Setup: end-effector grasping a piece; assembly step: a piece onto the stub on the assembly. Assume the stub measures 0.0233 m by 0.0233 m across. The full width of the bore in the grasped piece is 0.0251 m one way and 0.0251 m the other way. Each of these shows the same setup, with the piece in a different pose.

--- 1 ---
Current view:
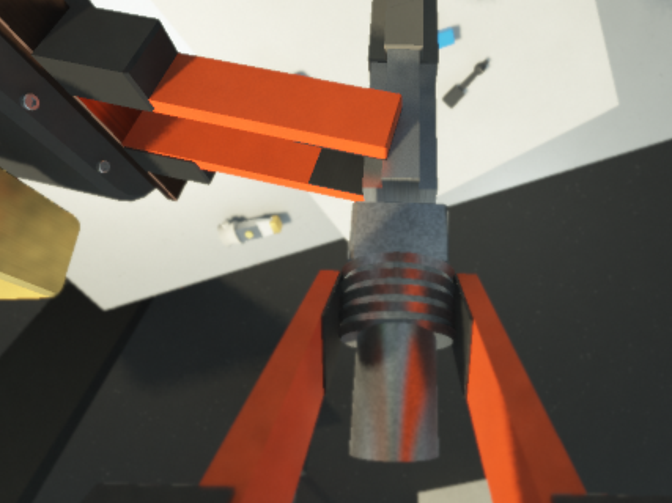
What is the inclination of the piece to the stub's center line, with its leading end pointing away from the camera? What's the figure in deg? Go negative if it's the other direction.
0.0
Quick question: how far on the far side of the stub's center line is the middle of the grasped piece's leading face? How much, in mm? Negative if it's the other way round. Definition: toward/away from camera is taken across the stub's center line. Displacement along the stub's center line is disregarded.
0.0
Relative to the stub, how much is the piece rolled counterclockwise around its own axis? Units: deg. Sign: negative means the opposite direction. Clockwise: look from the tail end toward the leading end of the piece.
0.0
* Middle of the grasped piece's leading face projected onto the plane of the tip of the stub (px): [400, 197]
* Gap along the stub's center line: 9.3 mm

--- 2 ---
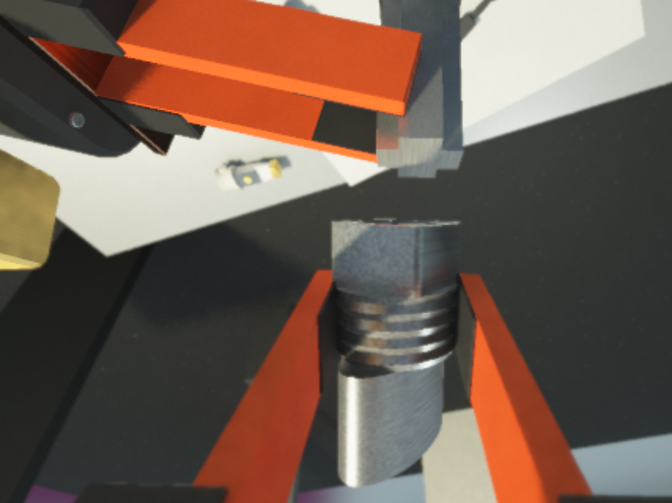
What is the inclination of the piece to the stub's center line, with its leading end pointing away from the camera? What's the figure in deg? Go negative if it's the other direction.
-21.0
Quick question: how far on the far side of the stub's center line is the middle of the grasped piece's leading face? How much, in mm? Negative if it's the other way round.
5.1
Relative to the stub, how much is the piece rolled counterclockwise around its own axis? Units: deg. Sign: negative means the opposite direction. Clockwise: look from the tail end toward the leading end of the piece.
30.0
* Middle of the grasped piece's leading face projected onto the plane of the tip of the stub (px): [400, 167]
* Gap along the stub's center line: 16.6 mm
